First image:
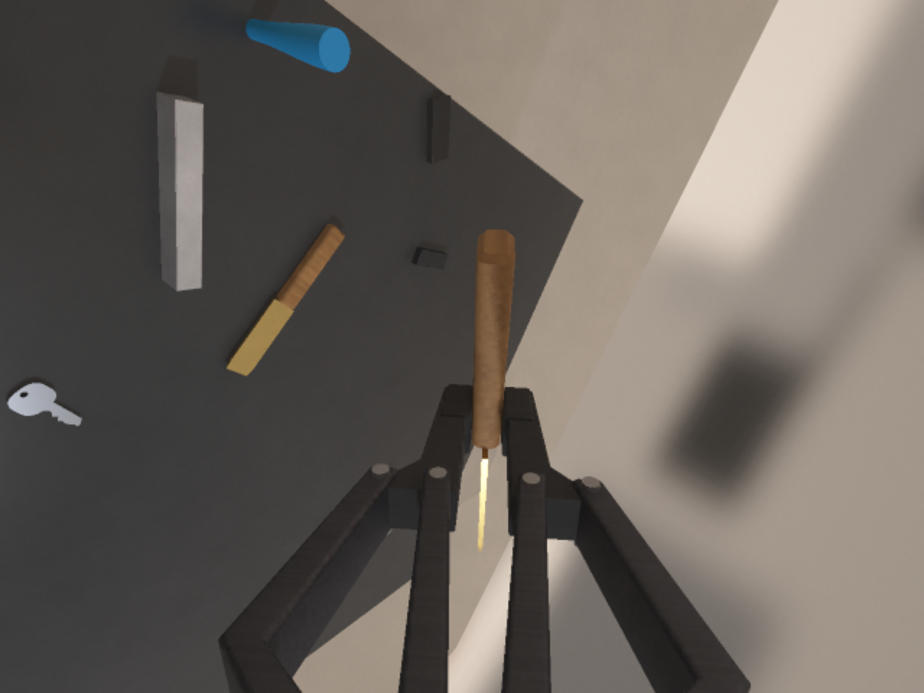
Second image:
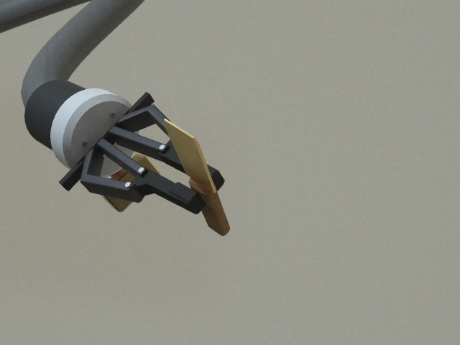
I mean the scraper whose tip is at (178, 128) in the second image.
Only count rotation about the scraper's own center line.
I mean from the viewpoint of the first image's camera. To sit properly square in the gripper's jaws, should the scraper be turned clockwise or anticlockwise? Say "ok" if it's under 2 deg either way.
ok
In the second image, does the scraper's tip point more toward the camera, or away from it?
Toward
